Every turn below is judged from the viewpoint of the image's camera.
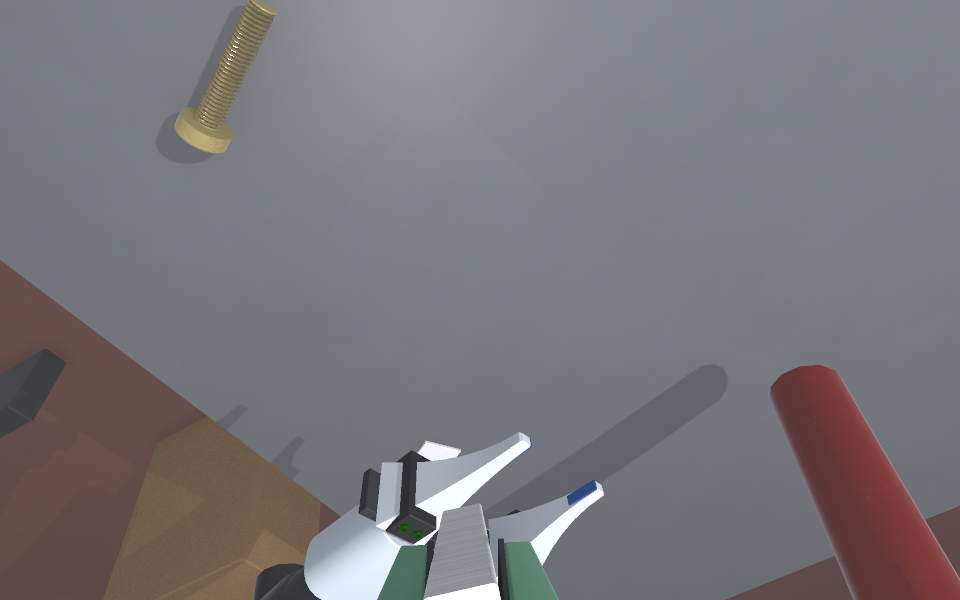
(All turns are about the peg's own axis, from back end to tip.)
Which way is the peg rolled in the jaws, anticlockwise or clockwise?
anticlockwise

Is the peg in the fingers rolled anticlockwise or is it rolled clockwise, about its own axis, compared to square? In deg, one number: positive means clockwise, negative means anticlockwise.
-10
